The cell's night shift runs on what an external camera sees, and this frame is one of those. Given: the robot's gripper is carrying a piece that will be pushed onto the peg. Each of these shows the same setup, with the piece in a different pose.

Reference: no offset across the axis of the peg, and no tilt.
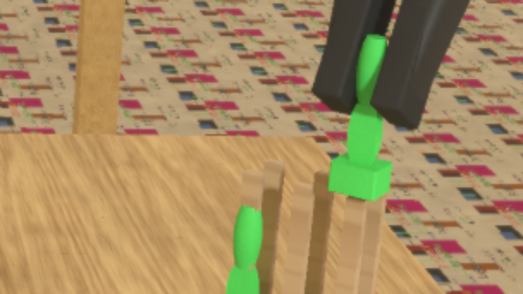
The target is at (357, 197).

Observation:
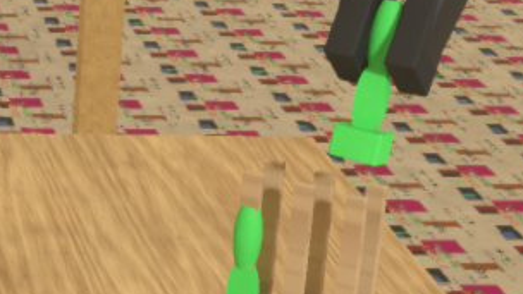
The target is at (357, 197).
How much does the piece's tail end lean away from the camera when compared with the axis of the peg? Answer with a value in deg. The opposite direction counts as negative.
10
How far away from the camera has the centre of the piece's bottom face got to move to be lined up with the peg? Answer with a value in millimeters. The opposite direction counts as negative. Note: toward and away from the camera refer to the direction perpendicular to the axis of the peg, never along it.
3.1
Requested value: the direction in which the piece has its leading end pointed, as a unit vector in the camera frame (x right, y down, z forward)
[-0.19, 0.96, 0.22]

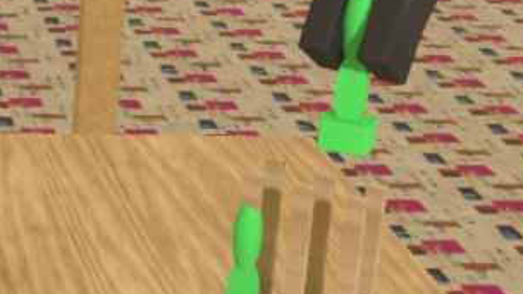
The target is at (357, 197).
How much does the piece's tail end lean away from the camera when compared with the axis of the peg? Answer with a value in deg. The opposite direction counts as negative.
0
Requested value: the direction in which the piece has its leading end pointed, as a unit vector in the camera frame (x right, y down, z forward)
[-0.07, 0.93, 0.37]

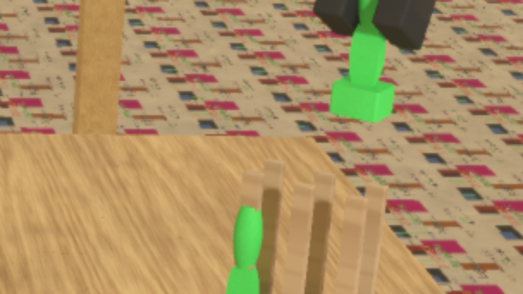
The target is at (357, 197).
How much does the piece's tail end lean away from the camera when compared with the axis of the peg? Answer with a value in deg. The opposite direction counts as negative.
0
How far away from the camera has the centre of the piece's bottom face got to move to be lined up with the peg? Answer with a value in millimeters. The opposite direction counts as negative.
-1.0
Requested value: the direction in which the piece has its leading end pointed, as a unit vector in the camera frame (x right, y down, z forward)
[-0.07, 0.93, 0.37]

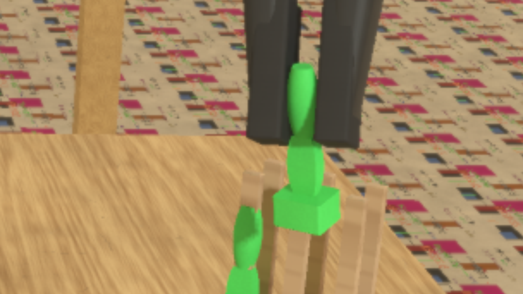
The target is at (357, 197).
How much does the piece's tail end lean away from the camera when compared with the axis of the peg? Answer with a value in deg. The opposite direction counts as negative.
-7
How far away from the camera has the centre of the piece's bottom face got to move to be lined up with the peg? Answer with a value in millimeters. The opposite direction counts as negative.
31.3
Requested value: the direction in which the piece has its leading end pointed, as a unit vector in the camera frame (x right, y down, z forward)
[0.07, 0.88, 0.47]

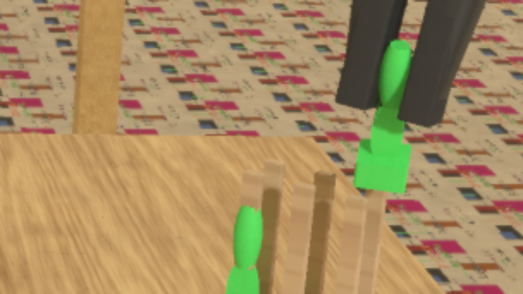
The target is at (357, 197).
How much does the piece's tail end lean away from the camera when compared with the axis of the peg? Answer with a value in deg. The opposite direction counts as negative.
-19
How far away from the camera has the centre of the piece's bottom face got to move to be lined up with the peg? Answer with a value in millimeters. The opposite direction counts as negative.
2.2
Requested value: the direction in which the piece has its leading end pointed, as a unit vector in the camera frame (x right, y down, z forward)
[-0.03, 0.76, 0.65]

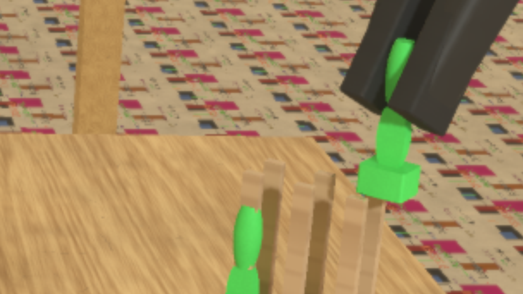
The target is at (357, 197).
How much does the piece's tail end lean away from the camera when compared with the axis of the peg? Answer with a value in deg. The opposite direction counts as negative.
0
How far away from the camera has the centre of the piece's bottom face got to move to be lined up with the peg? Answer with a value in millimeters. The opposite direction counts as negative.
-4.4
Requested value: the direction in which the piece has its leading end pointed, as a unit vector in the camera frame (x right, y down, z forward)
[-0.07, 0.93, 0.37]
